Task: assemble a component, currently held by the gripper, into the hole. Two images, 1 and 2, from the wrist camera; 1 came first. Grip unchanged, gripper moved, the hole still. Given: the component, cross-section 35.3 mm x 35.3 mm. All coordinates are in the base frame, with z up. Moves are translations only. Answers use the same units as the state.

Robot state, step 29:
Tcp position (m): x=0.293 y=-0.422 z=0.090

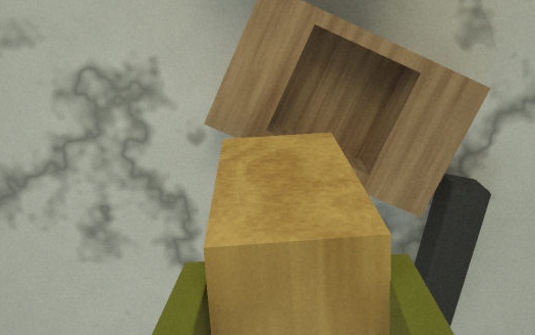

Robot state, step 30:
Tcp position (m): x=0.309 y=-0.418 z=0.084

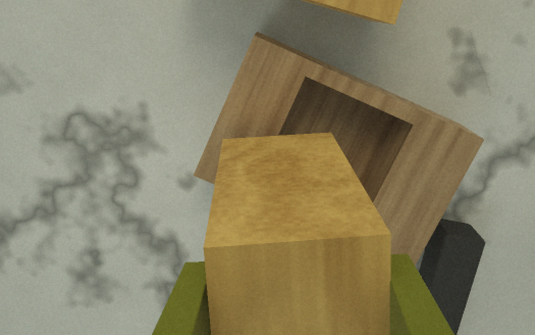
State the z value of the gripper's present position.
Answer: 0.084
